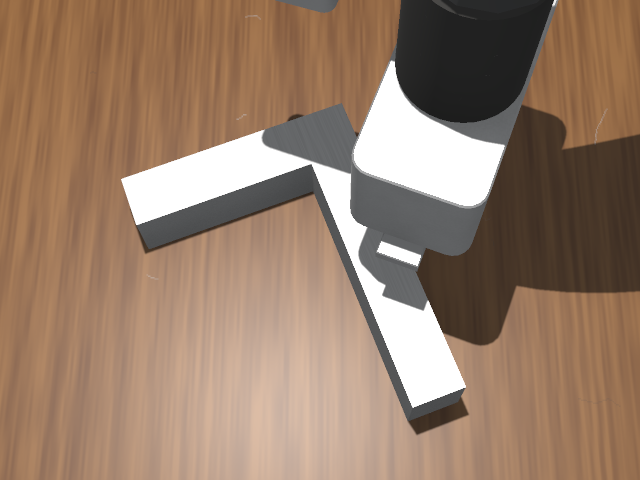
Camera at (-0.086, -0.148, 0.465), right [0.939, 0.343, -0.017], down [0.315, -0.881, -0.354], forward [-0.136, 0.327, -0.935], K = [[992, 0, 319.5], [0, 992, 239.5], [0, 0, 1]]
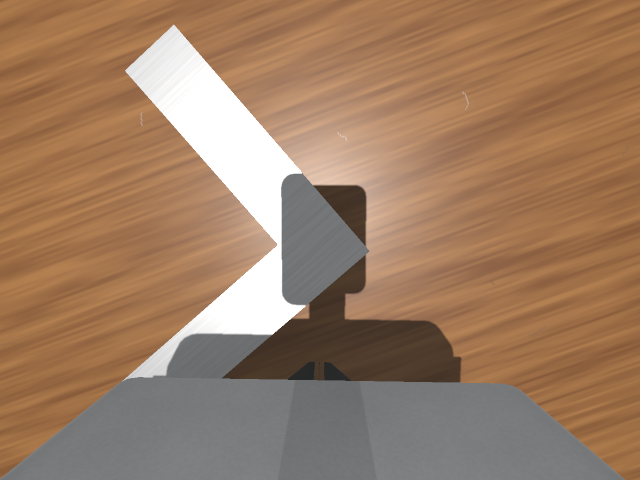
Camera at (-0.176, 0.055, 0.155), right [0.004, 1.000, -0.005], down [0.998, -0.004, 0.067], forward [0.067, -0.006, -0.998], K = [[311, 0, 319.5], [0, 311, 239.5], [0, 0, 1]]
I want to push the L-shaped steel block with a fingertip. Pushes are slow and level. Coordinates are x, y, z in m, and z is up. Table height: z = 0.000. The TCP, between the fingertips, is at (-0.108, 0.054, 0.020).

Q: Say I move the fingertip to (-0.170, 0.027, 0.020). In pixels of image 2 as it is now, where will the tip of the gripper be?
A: (255, 232)

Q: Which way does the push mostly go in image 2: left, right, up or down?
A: up

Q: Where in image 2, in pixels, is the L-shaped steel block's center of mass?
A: (226, 267)

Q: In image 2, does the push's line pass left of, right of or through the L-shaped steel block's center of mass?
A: Right of it

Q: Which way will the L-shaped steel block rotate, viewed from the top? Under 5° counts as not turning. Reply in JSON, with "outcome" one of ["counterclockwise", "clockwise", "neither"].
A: {"outcome": "counterclockwise"}

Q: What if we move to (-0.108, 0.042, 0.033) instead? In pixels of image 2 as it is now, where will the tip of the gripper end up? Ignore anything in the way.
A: (290, 386)

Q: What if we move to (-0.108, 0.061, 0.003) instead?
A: (332, 355)

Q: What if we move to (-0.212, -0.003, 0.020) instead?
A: (184, 134)

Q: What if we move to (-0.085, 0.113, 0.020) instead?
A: (451, 420)

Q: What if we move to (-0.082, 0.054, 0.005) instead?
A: (319, 407)

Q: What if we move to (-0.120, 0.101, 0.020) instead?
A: (423, 345)

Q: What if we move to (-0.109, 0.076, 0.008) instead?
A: (365, 358)

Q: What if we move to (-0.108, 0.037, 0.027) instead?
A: (278, 380)
